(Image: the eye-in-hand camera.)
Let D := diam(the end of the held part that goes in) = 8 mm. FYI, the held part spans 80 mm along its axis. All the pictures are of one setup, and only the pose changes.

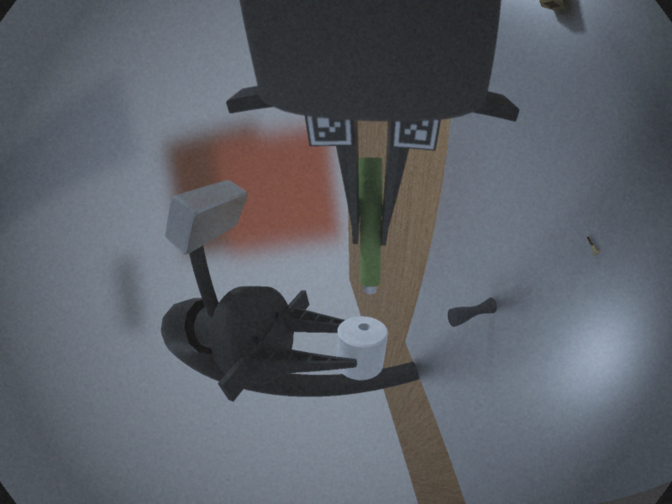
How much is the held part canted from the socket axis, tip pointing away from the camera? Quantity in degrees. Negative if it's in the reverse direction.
0

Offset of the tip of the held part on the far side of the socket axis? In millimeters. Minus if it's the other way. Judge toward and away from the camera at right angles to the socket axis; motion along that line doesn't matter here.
-0.8

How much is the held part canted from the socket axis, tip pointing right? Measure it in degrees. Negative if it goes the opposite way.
3
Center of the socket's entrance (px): (364, 326)
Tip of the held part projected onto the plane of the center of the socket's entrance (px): (367, 327)

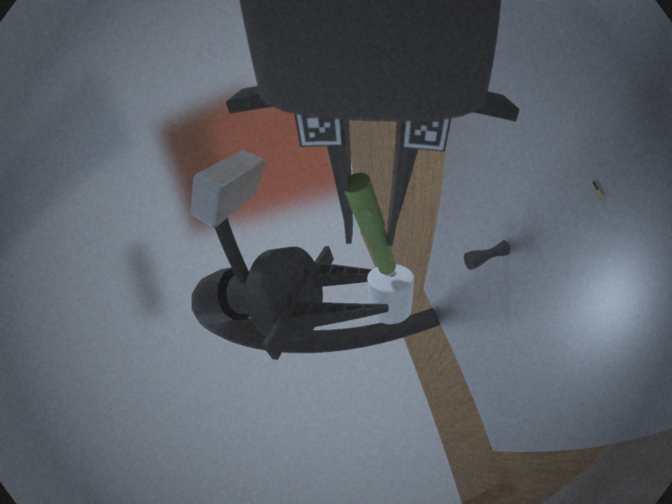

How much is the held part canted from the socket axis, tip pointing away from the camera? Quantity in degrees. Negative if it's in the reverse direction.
25

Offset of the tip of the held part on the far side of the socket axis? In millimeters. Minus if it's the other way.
-9.4

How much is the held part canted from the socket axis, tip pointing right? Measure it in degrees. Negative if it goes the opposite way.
10
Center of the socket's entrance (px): (391, 273)
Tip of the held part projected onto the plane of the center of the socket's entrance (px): (388, 281)

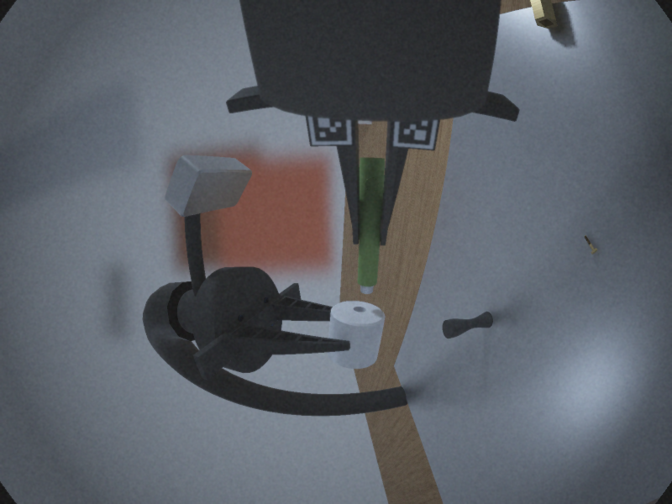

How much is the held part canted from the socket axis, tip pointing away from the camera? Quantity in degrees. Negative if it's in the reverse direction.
8

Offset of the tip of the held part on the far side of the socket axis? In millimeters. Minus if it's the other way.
2.2

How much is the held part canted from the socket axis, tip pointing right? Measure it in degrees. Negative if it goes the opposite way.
3
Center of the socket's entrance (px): (359, 309)
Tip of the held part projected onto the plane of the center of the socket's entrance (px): (364, 308)

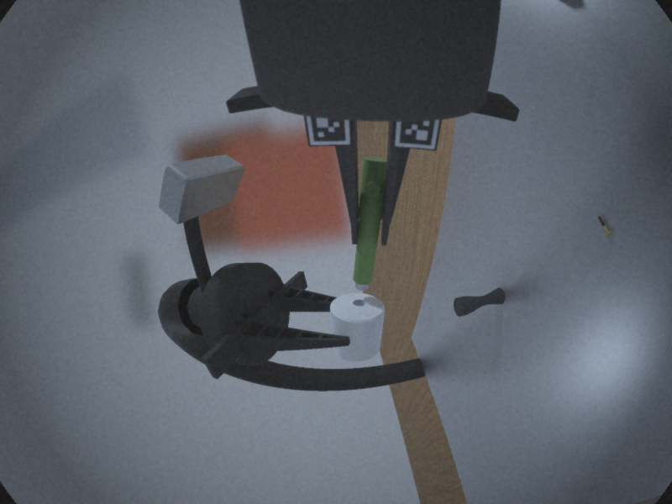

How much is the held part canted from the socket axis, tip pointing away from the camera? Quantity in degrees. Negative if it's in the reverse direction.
8

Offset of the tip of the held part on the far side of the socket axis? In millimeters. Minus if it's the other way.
7.0

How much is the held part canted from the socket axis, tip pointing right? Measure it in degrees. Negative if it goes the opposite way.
-4
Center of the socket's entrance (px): (359, 302)
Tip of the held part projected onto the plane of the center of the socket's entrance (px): (360, 297)

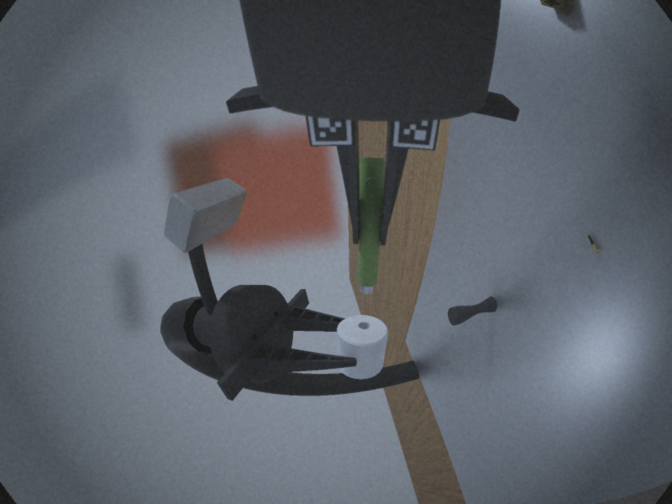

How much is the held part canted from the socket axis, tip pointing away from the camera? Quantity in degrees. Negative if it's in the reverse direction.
0

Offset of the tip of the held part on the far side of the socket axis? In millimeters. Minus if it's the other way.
0.0

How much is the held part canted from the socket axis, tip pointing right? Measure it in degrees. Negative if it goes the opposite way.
0
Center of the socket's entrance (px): (364, 325)
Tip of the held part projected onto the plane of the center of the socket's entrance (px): (364, 325)

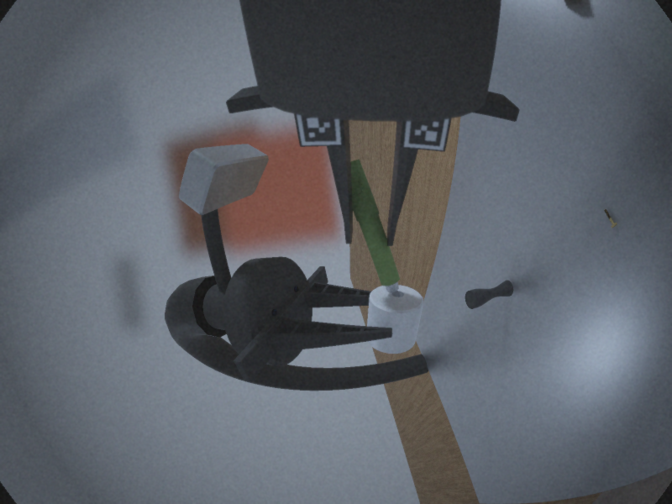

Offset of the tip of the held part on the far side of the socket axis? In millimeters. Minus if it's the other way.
-1.2

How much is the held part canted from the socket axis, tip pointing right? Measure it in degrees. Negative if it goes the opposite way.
22
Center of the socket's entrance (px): (397, 293)
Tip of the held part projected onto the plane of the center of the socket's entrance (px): (392, 294)

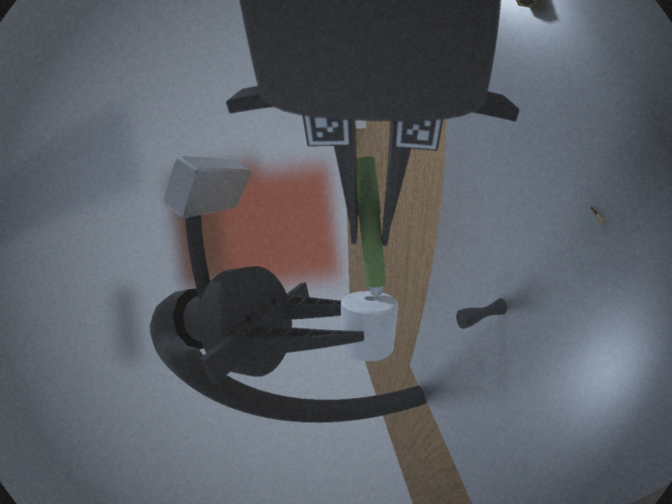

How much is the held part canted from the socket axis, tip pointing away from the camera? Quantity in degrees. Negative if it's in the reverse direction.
3

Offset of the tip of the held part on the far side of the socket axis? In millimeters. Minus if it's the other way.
2.4

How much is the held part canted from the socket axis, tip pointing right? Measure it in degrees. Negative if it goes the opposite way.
7
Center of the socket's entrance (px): (371, 298)
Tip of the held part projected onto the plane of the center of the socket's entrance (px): (376, 297)

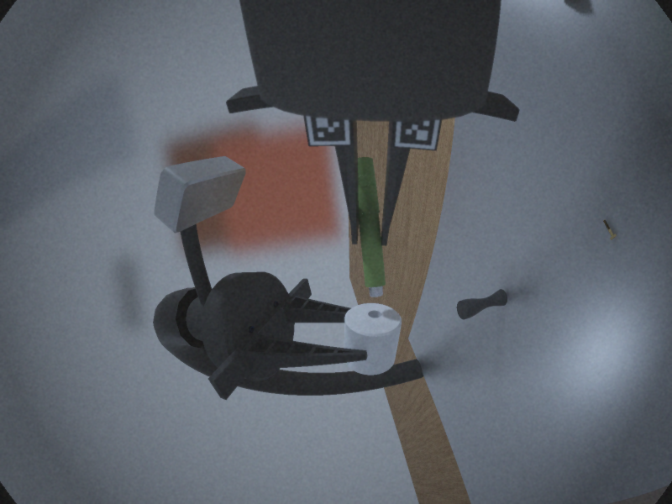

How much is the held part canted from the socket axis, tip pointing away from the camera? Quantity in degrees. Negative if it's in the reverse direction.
-15

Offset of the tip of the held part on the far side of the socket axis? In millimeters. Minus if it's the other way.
2.6

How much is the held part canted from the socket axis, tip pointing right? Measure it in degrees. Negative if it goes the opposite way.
10
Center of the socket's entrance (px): (374, 314)
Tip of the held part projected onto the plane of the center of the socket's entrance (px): (374, 311)
